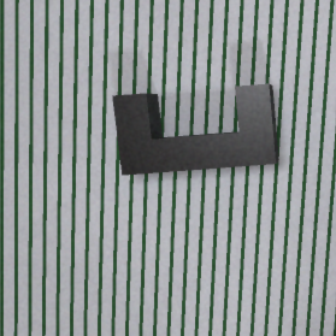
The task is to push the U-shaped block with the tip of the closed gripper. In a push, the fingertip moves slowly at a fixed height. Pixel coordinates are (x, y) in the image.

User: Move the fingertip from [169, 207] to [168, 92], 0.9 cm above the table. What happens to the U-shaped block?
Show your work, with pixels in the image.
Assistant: In the image, it goes mostly up.
The center of mass is at [199, 137].
The push's line passes left of the center of mass.
Pushing up, left of the center of mass, turns it clockwise.
Answer: It slides, and turns clockwise by about 50° (seen from above).
